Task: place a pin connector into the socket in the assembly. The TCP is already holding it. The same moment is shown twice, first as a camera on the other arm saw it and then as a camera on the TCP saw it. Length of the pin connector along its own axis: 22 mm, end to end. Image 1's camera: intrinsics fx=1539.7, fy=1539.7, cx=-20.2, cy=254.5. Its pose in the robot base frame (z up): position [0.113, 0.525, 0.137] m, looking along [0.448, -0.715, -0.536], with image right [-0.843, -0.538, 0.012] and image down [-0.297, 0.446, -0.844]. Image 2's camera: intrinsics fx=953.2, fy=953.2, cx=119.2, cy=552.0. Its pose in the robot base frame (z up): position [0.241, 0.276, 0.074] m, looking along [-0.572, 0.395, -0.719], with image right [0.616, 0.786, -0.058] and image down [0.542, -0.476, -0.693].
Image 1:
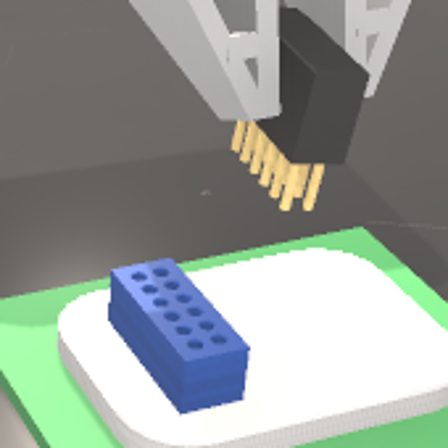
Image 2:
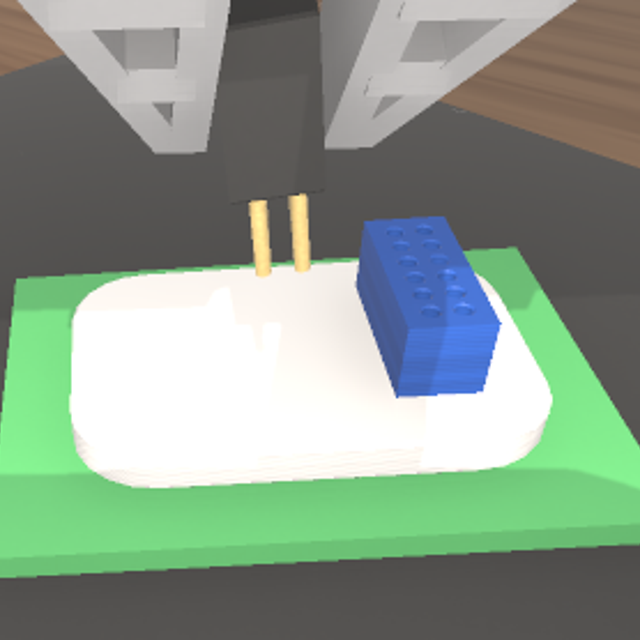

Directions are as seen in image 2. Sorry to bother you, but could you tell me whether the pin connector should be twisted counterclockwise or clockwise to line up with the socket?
Counterclockwise

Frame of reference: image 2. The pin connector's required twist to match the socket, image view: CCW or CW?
CCW

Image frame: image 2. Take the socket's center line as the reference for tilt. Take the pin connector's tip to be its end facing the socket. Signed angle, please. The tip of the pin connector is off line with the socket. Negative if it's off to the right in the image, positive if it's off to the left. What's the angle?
-7°

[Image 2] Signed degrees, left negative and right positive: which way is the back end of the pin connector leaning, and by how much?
-7°

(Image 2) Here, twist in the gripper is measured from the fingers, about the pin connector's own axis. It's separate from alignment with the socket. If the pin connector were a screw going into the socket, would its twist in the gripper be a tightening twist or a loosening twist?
It would be a tightening twist of 6 degrees.

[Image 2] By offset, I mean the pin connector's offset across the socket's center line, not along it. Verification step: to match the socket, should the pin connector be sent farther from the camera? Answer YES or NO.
YES

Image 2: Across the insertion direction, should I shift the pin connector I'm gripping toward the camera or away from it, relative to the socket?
I should shift it away from the camera.

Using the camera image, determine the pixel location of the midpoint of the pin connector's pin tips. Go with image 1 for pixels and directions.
(270,177)

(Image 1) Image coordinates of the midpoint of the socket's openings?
(177,306)

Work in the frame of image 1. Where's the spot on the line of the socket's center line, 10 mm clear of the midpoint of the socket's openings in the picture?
(183,245)

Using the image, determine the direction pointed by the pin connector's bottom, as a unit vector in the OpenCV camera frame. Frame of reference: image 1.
[-0.14, 0.85, 0.51]

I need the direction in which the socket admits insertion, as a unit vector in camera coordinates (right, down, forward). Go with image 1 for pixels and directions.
[-0.01, 0.84, 0.54]

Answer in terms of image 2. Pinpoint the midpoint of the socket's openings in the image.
(427,268)

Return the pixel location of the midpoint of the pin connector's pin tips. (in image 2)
(279,224)

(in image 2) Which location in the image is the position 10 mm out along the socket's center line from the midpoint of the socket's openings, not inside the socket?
(444,182)

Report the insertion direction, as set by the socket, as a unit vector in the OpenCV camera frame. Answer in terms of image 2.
[0.06, 0.69, 0.72]

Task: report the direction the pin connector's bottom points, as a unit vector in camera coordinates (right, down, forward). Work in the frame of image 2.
[0.19, 0.69, 0.70]

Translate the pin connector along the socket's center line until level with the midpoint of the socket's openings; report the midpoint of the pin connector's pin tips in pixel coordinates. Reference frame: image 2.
(272,328)

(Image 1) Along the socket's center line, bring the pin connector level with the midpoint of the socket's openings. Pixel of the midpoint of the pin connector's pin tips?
(261,246)
